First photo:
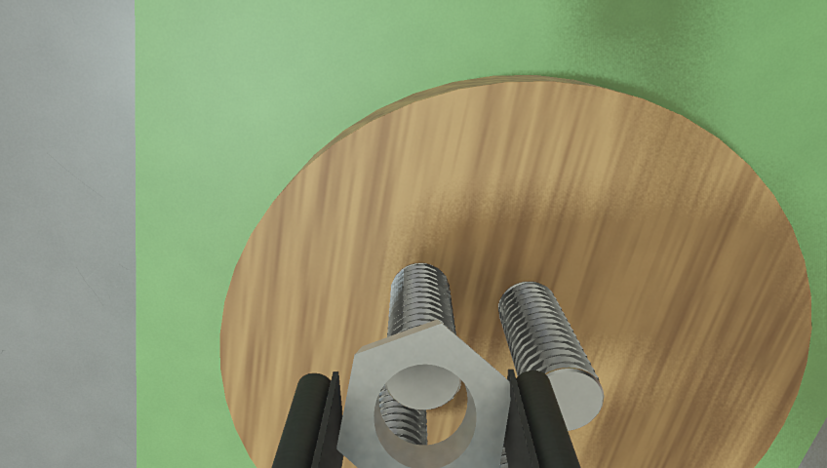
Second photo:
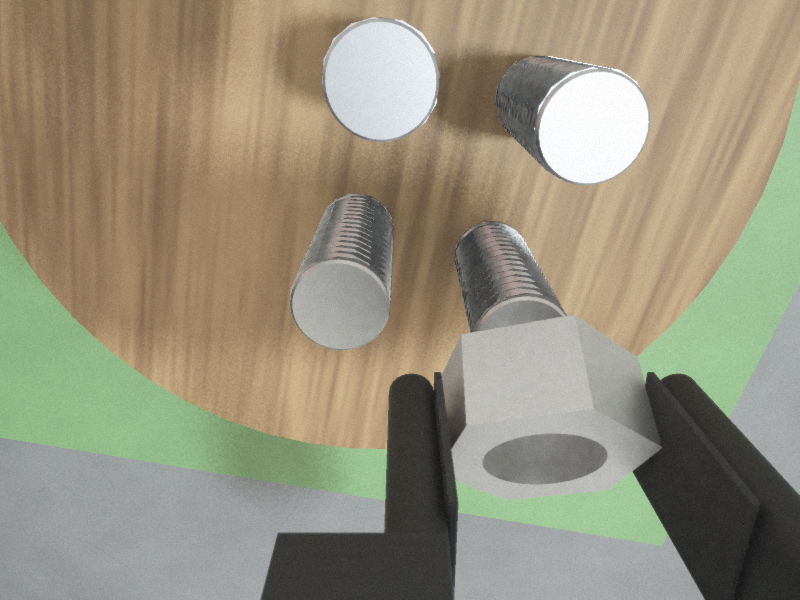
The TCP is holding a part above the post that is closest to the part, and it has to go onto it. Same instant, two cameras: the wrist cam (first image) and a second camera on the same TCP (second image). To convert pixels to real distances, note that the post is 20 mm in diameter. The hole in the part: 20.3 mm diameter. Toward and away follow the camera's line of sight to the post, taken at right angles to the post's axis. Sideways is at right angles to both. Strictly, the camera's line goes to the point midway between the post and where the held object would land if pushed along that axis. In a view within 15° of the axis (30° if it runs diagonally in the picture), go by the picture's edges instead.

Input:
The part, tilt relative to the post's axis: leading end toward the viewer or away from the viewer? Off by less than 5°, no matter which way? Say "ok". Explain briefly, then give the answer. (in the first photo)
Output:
If it were straight, the part would be seen about 38° from end-on
It's seen about 11° from end-on
Its tail end leans 38 - 11 = 27° toward the viewer, so its leading end points away from the viewer
Final answer: Away
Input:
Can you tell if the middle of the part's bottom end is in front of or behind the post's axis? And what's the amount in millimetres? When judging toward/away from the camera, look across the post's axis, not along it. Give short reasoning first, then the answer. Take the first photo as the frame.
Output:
The first photo: leading end at (423, 399), post at (422, 379)
The second photo: leading end at (531, 372), post at (523, 342)
Let g be the gap along the axis, d the offset away from the first photo's camera, and s the offset to the right in the first photo
s ≈ 0.0 mm
In the first photo it looks 4.4 mm out along the axis: 0.59 g + 0.81 d = 4.4
In the second photo it looks 5.8 mm out along the axis: 0.51 g - 0.8 d - 0.33 s = 5.8
Solving: g = 9.3 mm, d = -1.3 mm
Final answer: 1.3 mm in front
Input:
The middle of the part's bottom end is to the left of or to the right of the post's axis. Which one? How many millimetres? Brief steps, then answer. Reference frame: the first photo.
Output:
Leading end at (423, 399), post at (422, 379)
Gap along the axis ≈ 9.3 mm
Pushed straight on, it lands at (422, 375)
Its miss has a component of 0.0 px to the left
Scale that way ≈ 4.07 px/mm
Offset = 0.0 / 4.07 = 0.0 mm
Final answer: 0.0 mm
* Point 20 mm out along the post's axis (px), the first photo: (424, 437)
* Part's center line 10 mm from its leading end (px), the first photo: (424, 408)
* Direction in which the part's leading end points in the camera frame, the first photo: [0.01, 0.11, 0.99]
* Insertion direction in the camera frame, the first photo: [0.01, -0.36, 0.93]
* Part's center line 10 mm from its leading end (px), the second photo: (538, 422)
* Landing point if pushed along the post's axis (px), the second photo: (522, 348)
